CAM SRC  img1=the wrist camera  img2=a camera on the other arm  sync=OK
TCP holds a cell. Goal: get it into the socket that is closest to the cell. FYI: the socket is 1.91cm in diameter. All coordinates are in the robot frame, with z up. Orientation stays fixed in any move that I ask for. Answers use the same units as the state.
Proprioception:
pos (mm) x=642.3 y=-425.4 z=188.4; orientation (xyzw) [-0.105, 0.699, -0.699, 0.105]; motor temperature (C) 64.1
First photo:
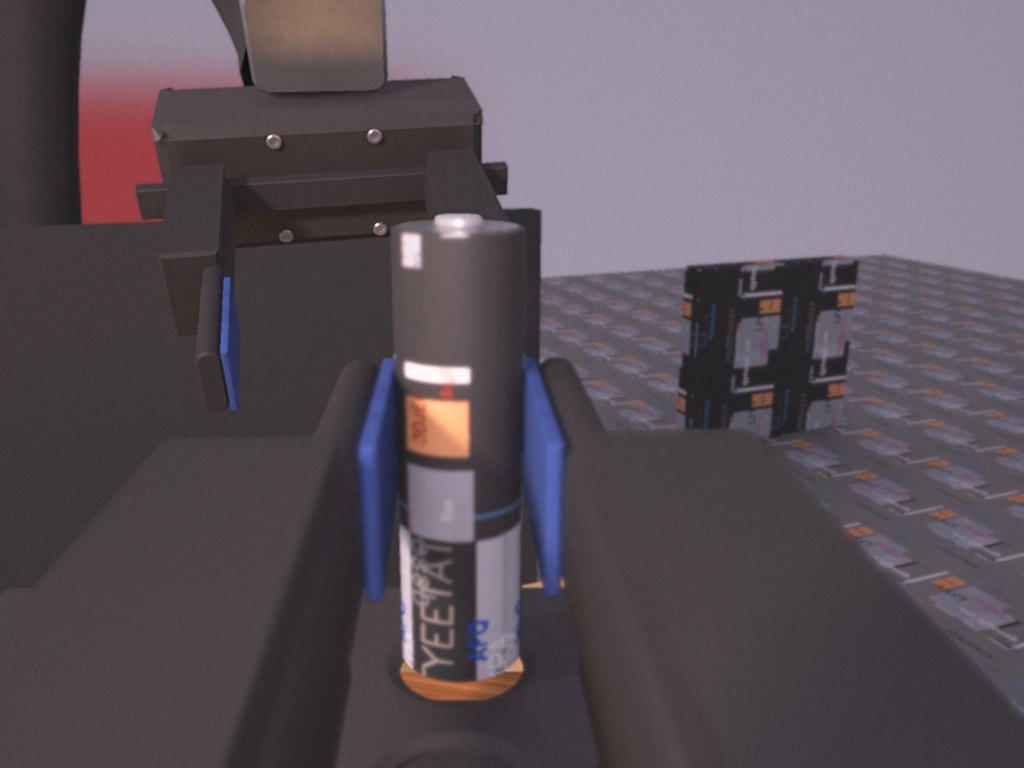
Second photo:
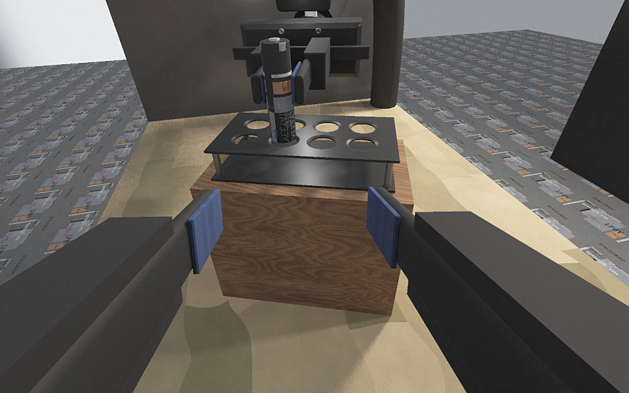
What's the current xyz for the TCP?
x=642.3 y=-425.4 z=188.4
